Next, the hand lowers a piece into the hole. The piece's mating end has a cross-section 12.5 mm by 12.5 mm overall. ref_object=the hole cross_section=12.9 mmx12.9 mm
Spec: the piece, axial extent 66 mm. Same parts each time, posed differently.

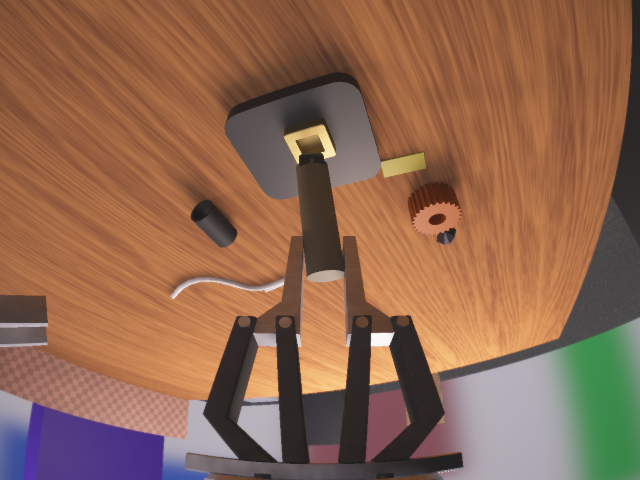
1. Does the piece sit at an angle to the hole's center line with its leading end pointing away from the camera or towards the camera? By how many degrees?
7° towards
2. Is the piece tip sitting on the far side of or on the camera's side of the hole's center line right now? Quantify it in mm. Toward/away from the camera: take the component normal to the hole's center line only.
0.0 mm
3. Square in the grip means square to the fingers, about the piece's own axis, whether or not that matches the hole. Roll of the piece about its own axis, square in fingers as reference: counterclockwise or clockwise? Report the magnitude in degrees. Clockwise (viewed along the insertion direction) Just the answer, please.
1° clockwise
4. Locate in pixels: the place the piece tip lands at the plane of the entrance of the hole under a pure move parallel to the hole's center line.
(310, 146)

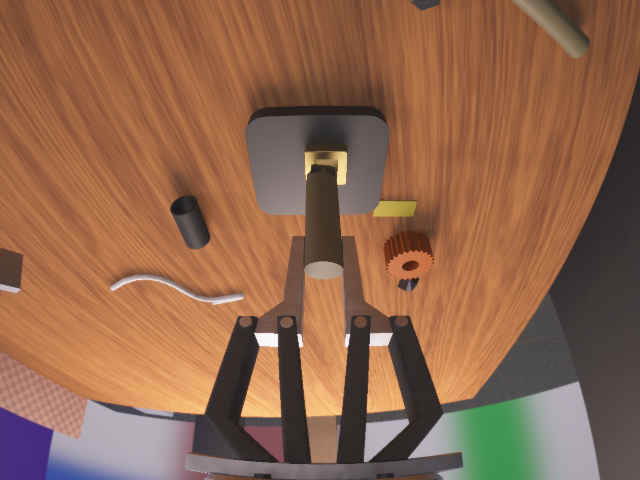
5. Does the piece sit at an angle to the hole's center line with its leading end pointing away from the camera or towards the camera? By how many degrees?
0°
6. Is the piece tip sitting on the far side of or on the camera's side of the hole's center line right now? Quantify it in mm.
0.5 mm to the far side
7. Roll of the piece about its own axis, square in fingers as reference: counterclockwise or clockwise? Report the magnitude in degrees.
8° clockwise
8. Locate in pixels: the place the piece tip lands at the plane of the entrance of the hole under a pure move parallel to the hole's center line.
(321, 169)

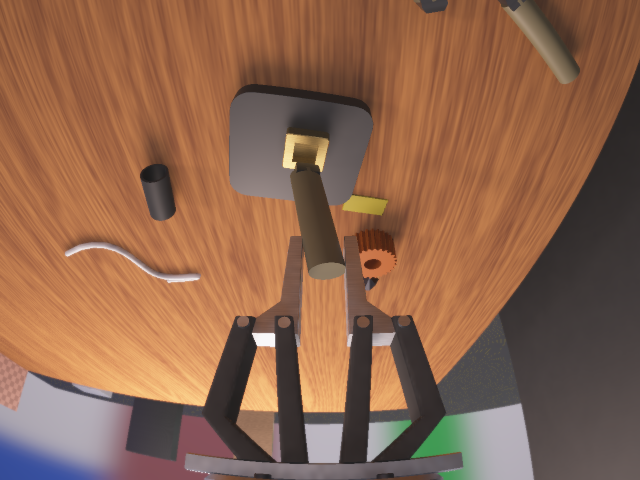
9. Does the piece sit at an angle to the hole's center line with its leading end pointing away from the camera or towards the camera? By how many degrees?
2° towards
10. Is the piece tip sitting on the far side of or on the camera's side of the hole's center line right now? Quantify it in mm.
5.6 mm to the far side
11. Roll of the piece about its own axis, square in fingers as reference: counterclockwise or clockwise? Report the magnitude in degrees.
16° clockwise
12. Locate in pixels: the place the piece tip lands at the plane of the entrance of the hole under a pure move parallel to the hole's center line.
(304, 162)

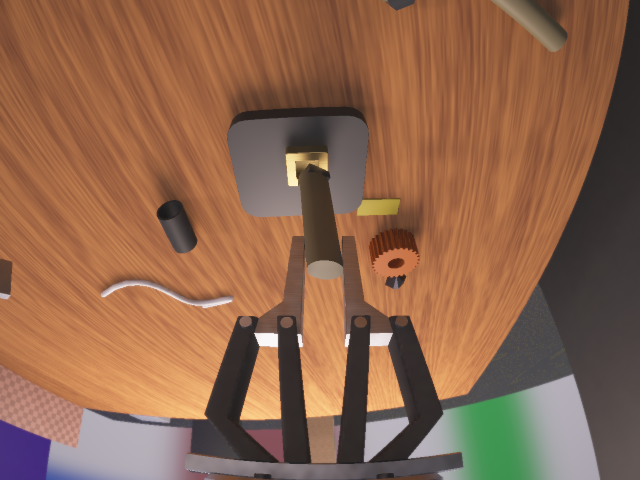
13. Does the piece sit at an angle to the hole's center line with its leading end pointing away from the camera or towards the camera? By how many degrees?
0°
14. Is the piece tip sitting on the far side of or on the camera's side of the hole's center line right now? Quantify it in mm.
0.9 mm to the camera's side
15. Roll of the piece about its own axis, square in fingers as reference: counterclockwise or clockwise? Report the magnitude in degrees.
32° clockwise
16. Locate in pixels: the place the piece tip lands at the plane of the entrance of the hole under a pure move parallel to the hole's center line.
(312, 168)

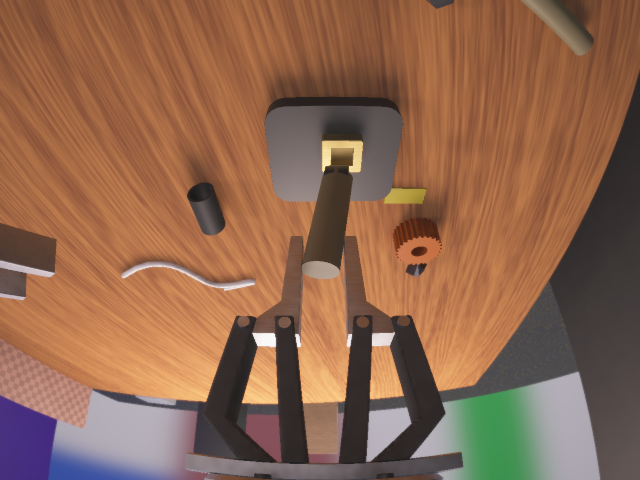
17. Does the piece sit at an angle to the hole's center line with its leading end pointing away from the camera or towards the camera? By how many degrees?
3° away
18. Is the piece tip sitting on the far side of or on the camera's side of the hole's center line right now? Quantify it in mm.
0.2 mm to the far side
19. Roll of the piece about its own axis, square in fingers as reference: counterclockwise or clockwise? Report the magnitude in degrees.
7° counterclockwise
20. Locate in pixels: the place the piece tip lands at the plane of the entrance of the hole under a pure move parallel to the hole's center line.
(337, 157)

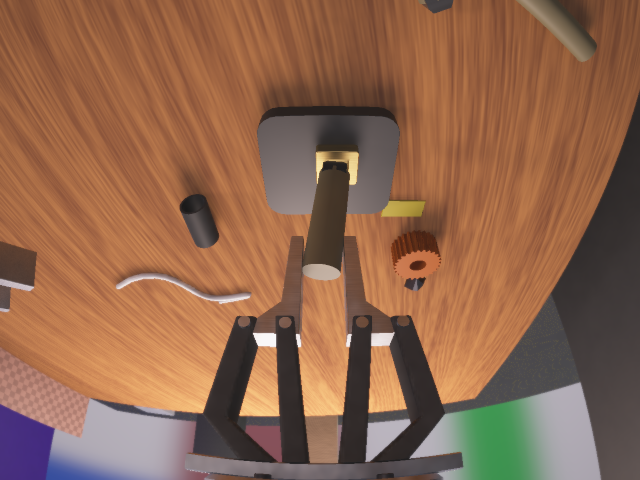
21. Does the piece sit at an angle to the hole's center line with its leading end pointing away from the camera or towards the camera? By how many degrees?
3° towards
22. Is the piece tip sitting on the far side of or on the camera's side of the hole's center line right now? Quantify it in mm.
3.3 mm to the camera's side
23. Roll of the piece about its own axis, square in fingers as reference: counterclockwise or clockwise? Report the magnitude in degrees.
0°
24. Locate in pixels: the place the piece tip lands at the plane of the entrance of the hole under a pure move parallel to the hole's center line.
(335, 164)

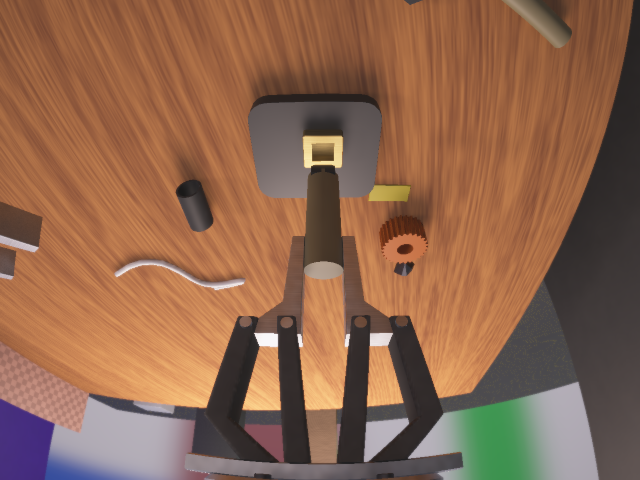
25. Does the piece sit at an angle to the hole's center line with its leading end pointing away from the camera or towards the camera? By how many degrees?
0°
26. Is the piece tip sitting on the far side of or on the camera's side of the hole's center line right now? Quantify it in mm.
0.0 mm
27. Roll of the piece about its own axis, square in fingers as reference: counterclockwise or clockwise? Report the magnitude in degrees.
0°
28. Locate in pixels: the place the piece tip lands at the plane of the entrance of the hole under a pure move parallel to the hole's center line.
(323, 152)

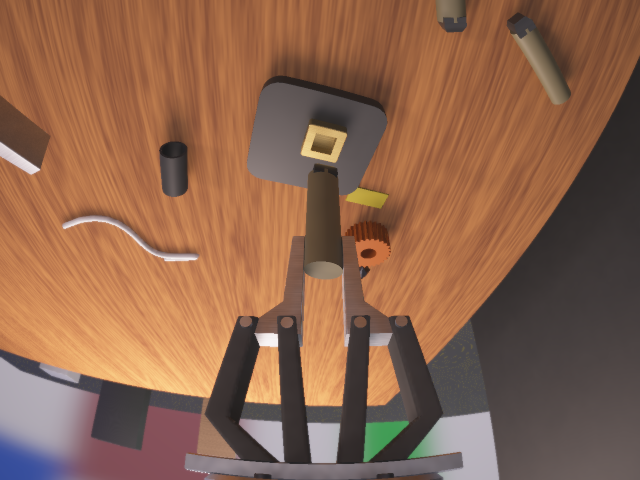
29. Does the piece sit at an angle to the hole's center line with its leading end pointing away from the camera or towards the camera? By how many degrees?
0°
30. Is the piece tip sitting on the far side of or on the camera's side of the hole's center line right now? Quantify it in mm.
1.7 mm to the far side
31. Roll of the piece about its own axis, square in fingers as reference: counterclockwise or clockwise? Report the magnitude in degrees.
15° clockwise
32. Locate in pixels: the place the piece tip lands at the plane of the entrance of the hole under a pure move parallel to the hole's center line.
(323, 146)
